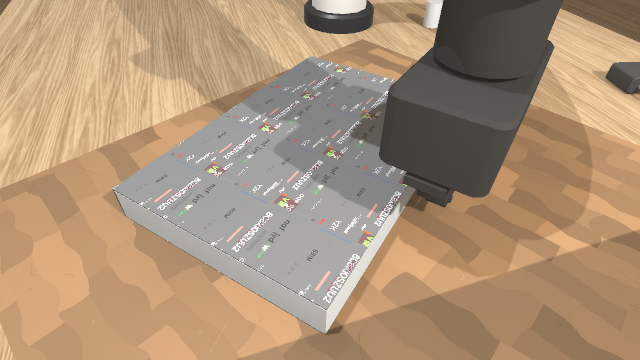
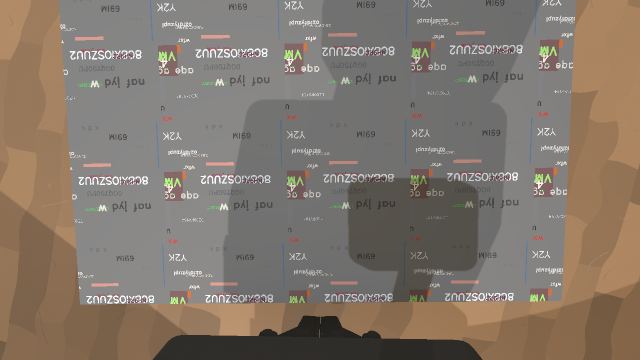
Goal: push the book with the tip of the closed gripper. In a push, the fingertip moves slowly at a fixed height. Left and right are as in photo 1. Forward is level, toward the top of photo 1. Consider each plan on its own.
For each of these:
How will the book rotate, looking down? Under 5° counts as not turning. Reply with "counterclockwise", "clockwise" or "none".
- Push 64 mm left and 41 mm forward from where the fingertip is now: none
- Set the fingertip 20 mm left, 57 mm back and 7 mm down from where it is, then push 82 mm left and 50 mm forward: clockwise
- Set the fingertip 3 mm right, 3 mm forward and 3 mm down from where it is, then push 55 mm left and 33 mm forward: none
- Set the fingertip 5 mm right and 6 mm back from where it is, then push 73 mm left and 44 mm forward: none
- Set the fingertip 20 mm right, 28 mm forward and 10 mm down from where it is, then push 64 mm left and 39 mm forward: counterclockwise
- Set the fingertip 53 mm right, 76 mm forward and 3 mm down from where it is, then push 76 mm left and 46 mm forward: counterclockwise
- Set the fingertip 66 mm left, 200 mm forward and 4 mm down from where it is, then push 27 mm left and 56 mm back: counterclockwise
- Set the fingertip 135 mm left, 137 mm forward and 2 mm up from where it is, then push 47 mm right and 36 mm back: clockwise
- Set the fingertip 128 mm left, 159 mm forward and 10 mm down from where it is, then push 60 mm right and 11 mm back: clockwise
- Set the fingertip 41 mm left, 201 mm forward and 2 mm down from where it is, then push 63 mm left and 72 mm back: counterclockwise
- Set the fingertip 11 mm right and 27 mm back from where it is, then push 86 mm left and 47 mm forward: clockwise
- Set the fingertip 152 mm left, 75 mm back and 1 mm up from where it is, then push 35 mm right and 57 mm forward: none
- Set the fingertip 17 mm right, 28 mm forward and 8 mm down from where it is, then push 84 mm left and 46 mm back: clockwise
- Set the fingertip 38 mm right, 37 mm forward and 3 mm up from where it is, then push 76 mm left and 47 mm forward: counterclockwise
